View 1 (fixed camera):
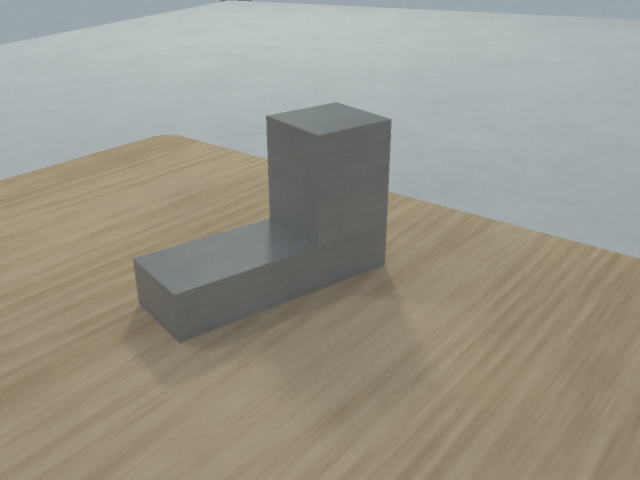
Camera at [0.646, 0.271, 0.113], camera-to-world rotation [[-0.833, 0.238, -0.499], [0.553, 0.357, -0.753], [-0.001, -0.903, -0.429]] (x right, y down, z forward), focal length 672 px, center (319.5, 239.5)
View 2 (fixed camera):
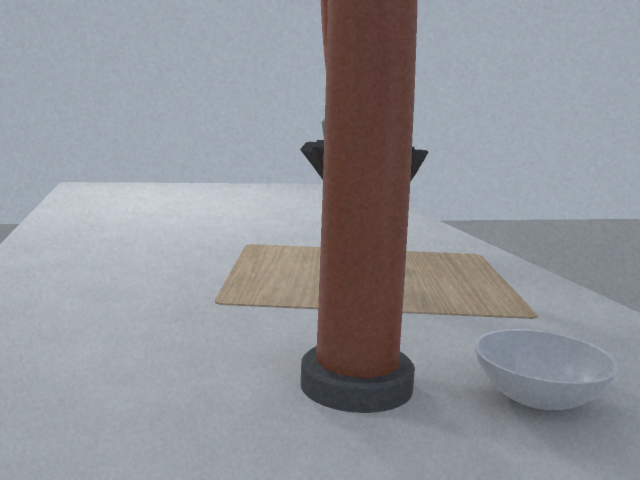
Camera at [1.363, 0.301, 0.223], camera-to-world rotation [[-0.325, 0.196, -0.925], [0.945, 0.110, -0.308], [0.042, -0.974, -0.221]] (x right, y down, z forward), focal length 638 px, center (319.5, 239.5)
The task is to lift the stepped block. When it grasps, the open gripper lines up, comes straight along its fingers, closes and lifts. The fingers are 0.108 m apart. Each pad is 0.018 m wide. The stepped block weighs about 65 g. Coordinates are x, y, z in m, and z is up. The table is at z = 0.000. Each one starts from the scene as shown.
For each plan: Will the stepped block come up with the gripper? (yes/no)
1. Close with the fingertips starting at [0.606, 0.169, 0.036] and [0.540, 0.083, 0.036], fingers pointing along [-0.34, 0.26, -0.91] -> no
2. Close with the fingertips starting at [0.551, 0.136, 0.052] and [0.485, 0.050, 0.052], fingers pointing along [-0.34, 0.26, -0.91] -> yes
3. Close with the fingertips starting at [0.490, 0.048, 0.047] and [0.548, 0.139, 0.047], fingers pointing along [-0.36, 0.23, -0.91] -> yes
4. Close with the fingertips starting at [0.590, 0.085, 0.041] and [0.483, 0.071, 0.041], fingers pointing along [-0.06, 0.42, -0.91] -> yes
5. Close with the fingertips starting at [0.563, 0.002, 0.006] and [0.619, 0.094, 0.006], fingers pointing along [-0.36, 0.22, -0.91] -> no
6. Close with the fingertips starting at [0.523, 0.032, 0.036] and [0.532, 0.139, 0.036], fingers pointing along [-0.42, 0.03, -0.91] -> yes
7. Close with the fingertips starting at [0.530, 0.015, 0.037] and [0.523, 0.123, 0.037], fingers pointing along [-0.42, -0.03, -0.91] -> yes
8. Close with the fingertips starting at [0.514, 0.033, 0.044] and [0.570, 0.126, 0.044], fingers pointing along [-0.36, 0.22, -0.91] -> no
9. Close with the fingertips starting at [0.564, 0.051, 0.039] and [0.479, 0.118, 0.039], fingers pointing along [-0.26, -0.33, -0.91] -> yes
